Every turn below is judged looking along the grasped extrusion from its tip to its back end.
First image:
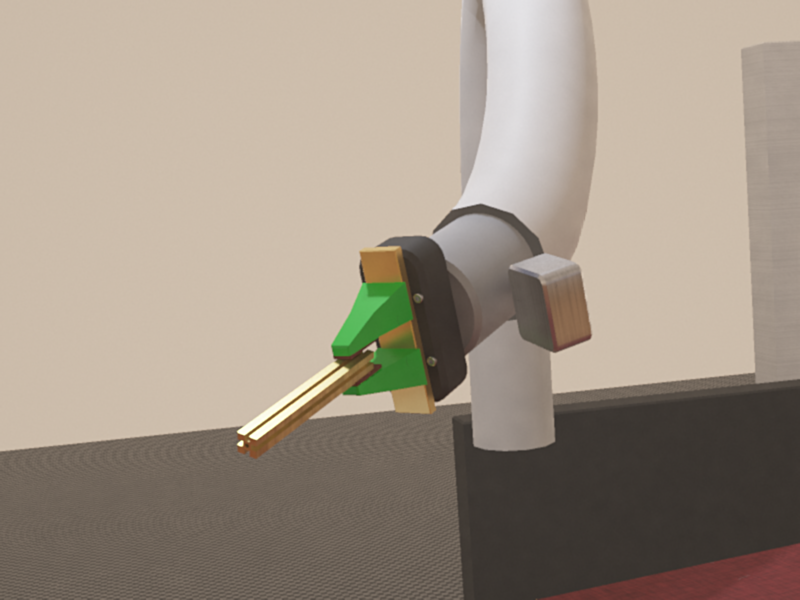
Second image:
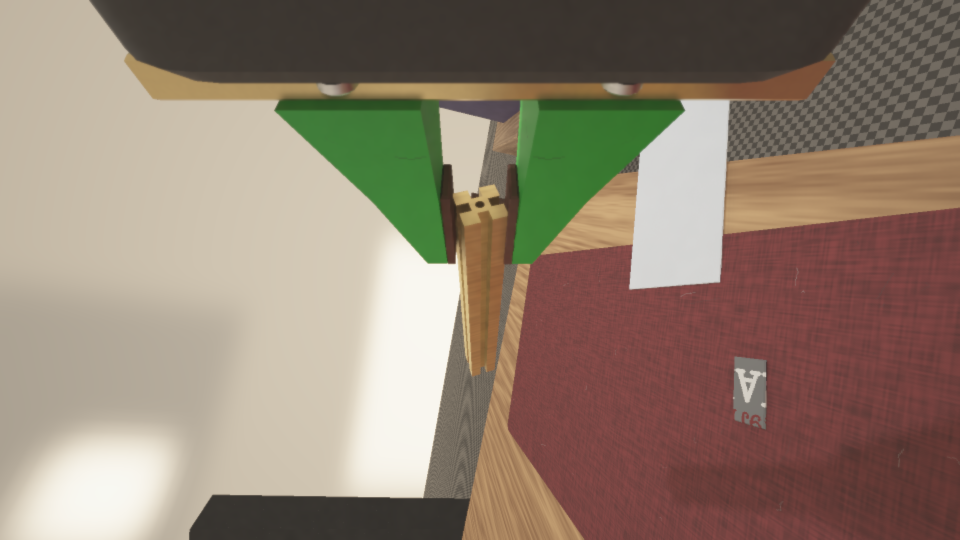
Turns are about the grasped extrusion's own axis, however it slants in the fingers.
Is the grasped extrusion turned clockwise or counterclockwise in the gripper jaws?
Clockwise
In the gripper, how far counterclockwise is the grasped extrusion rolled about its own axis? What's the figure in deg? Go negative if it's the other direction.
-17.4
